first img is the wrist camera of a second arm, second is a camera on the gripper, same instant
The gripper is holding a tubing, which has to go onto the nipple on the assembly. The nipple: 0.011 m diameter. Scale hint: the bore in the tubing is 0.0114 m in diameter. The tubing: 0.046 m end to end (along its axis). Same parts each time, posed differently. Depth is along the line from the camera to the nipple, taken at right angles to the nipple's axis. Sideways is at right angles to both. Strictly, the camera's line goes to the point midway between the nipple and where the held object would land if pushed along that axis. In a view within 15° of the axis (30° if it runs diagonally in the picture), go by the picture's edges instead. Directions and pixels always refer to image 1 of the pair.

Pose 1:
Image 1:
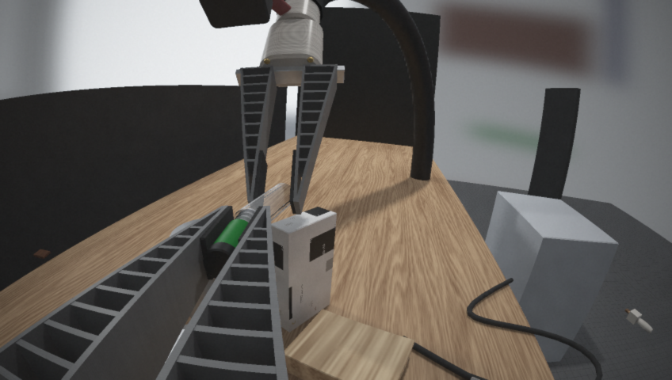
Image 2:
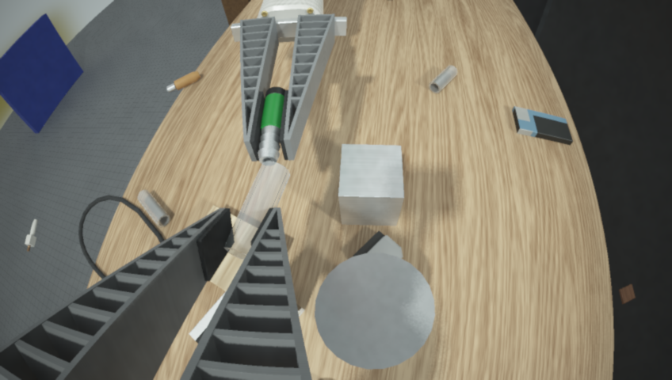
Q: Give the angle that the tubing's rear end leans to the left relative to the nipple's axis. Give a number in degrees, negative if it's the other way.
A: -17
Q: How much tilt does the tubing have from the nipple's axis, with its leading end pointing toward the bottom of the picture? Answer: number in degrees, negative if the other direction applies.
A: 2
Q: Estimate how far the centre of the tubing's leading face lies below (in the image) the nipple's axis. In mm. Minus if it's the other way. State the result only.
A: 4.8
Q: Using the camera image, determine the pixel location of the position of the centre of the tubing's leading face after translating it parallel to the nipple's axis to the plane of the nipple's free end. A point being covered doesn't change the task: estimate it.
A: [244, 225]

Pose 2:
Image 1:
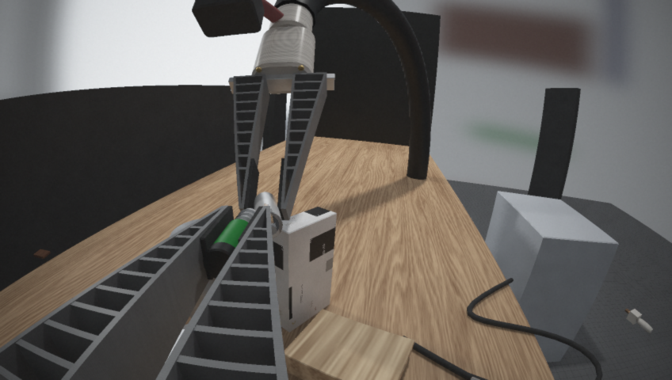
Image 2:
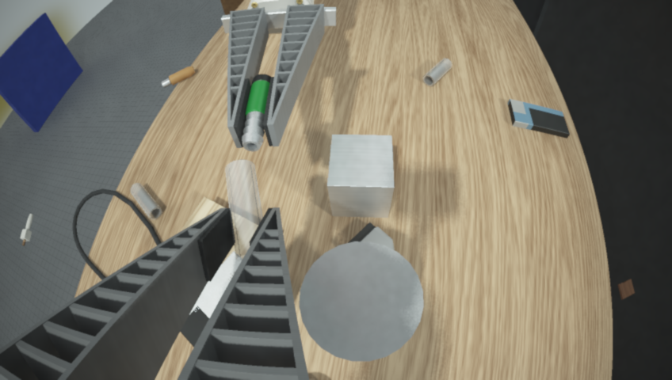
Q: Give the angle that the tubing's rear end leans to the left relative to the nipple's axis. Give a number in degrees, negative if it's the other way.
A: 9
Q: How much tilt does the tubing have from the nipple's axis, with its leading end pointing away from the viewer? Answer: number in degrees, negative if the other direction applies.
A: -10
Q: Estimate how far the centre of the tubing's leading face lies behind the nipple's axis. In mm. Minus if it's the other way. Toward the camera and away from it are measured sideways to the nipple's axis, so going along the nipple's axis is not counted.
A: 3.0
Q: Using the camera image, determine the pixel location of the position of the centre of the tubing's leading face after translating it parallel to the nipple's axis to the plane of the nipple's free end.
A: [265, 231]

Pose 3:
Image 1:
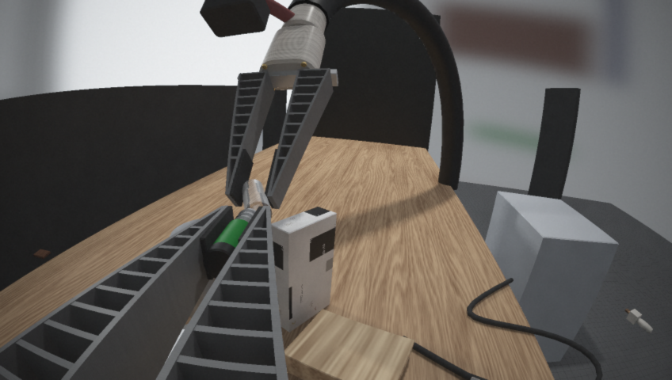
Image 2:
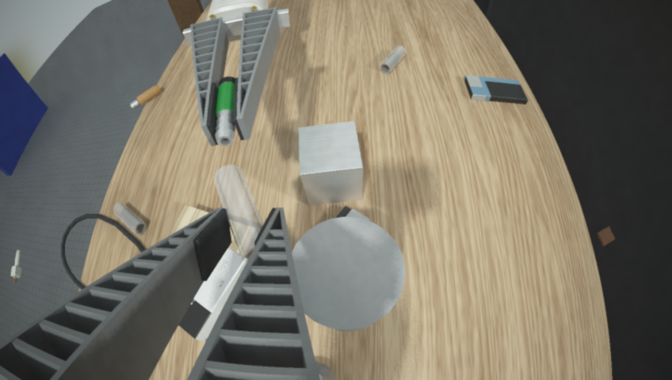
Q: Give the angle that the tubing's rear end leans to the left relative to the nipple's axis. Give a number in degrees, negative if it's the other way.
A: 17
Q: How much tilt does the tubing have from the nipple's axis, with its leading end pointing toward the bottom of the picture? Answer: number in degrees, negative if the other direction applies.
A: 1
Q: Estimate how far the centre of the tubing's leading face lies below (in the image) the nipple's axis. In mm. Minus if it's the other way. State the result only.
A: 5.6
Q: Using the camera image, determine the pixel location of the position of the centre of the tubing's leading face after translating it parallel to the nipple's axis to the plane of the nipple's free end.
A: [251, 227]

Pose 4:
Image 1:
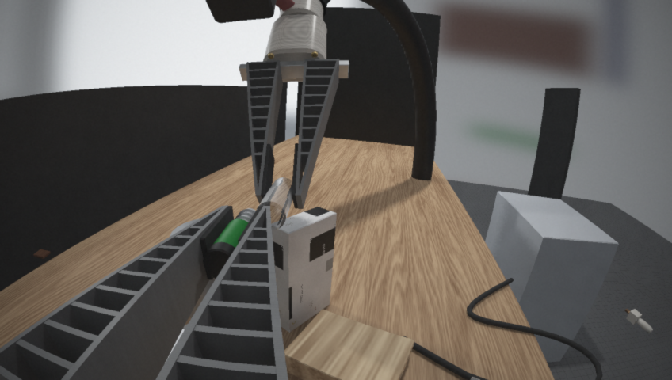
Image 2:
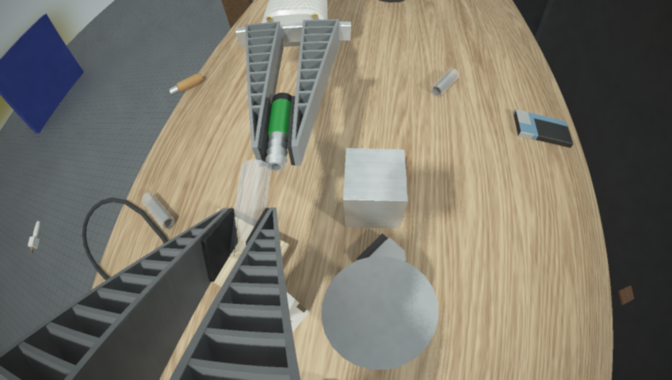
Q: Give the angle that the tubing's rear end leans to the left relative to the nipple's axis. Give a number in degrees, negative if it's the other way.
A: 0
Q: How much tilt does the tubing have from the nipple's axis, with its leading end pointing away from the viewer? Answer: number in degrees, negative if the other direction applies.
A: 0
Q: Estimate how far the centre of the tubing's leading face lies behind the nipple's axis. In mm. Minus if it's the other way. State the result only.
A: -5.5
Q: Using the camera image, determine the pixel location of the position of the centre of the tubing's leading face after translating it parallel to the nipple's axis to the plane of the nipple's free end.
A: [270, 216]

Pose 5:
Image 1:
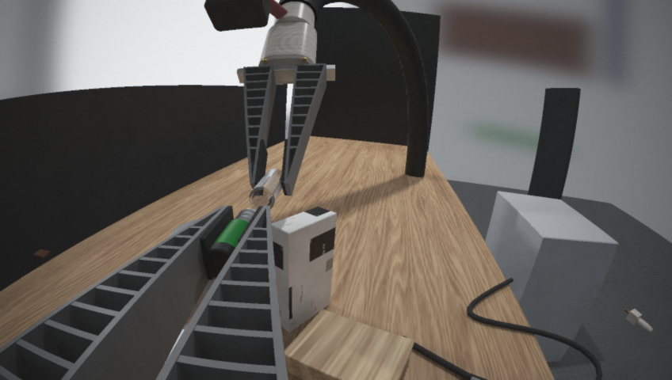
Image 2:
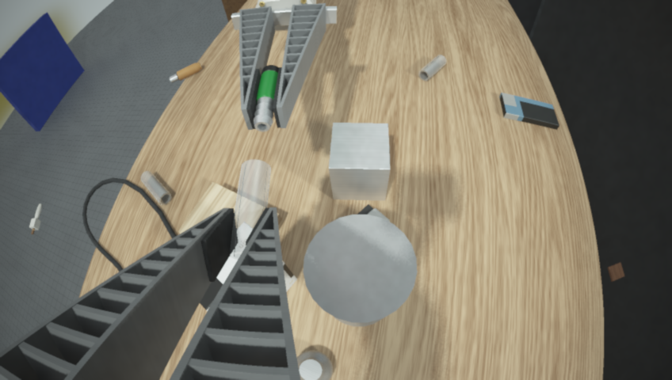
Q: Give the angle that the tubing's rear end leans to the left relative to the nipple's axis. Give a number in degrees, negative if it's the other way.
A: 0
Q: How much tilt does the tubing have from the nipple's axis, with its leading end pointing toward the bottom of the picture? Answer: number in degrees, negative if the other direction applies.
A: 0
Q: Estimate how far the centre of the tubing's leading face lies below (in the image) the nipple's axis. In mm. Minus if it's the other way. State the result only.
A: 0.0
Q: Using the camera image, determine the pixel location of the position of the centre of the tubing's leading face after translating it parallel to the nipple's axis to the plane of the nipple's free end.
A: [250, 216]

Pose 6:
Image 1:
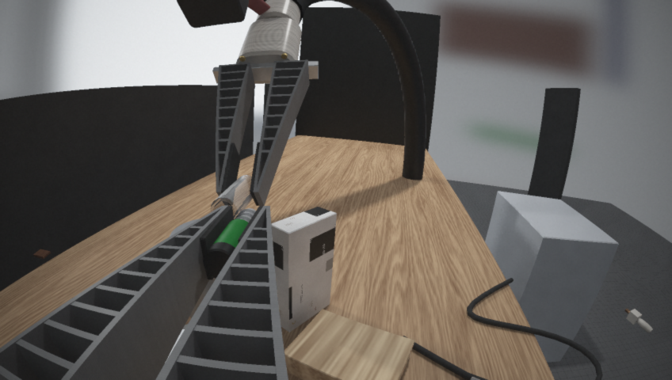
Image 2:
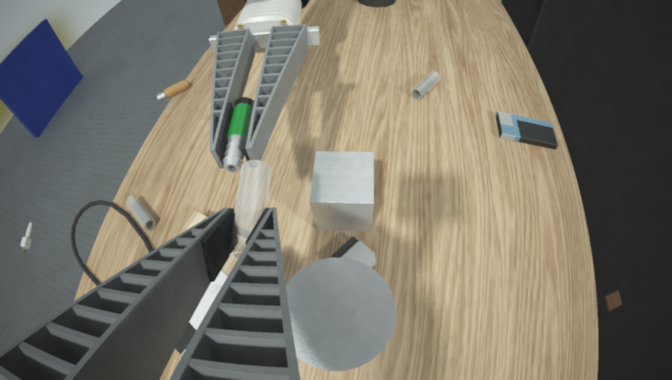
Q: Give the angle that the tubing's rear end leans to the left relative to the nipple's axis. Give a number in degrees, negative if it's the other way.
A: 0
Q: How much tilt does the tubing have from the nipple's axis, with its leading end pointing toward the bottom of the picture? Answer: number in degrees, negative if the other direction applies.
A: 0
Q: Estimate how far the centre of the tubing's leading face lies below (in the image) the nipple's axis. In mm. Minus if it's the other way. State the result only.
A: -1.7
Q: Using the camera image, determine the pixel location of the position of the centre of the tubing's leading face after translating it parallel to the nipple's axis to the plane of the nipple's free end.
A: [223, 213]
